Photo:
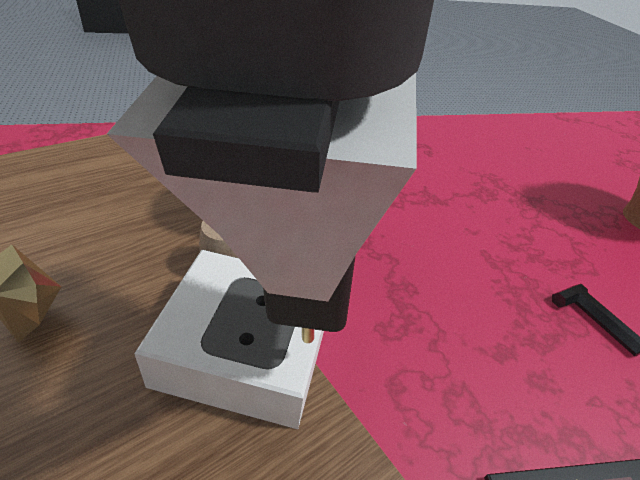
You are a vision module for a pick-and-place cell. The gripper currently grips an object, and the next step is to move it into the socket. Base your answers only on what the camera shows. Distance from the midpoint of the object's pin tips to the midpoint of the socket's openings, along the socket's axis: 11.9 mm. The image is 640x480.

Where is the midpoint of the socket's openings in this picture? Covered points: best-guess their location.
[255, 319]
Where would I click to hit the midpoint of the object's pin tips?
[312, 315]
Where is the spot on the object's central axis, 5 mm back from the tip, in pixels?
[312, 307]
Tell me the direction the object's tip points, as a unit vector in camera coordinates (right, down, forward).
[-0.02, 0.67, 0.74]
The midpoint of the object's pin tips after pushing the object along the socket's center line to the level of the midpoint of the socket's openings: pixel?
[309, 334]
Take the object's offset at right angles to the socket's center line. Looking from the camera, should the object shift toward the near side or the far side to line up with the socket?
Far side
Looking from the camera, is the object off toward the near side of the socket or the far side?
Near side
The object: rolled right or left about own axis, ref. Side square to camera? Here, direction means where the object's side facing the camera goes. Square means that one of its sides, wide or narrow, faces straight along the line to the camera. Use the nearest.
left
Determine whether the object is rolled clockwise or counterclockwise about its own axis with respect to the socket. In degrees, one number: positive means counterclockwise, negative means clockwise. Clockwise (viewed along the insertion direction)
4
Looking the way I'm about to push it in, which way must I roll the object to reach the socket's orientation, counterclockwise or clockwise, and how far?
Clockwise, 4°.
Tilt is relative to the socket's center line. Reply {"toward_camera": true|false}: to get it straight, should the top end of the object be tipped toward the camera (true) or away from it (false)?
{"toward_camera": false}
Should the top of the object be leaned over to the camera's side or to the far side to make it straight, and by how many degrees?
To the far side, 6 degrees.
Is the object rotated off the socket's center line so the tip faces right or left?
right
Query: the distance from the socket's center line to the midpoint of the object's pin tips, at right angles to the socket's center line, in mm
22 mm
